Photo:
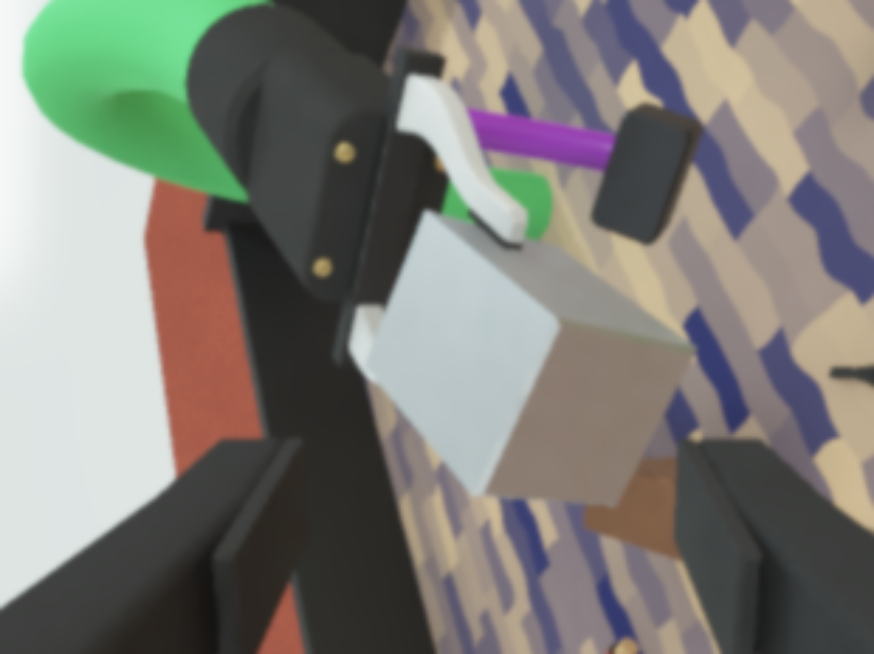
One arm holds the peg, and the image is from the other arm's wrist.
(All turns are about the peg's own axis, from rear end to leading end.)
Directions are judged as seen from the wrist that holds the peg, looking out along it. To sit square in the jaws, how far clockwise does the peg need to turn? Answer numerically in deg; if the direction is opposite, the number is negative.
11.0
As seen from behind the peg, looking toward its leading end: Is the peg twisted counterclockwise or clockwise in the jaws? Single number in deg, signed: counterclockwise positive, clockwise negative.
11.0
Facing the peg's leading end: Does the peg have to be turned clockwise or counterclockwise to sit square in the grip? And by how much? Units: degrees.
11.0° counterclockwise
